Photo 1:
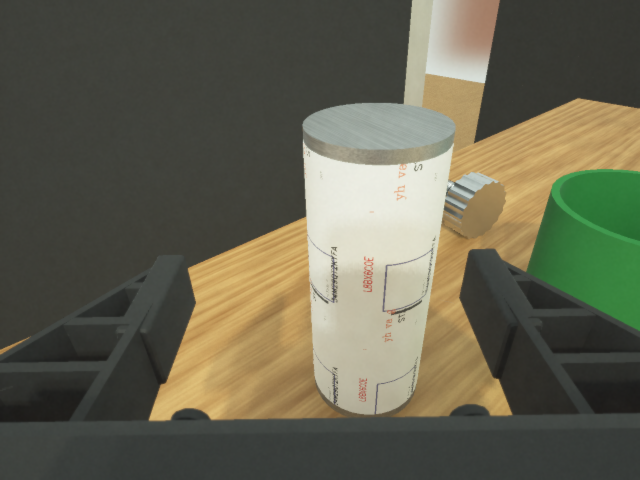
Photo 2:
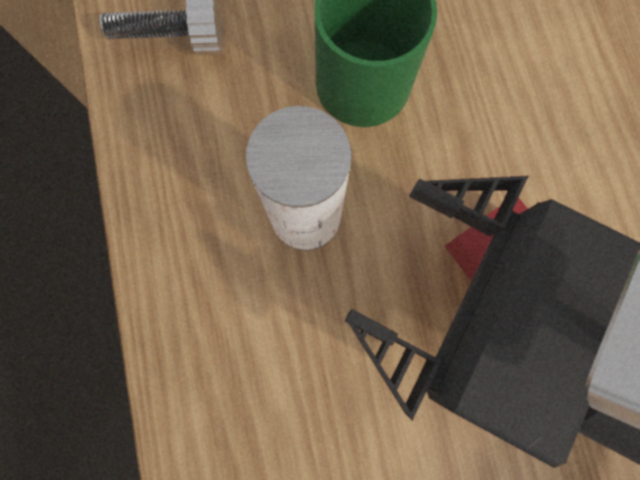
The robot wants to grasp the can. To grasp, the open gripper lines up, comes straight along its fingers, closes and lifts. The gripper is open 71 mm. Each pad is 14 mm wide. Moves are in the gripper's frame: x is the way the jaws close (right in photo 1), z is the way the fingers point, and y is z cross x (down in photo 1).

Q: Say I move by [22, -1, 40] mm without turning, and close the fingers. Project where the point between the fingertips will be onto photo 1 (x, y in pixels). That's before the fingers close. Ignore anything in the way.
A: [390, 202]

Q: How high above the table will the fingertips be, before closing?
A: 113 mm

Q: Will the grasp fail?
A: Yes.

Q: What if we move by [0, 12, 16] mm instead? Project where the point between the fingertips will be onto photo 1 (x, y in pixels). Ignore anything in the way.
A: [326, 276]

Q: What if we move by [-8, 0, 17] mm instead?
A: [299, 241]

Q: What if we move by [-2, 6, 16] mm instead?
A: [320, 262]

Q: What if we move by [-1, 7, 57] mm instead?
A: [322, 200]

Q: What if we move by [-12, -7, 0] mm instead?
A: [276, 256]

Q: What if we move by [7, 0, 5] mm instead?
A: [353, 265]

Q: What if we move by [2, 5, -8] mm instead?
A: [334, 312]

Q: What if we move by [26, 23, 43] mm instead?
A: [393, 254]
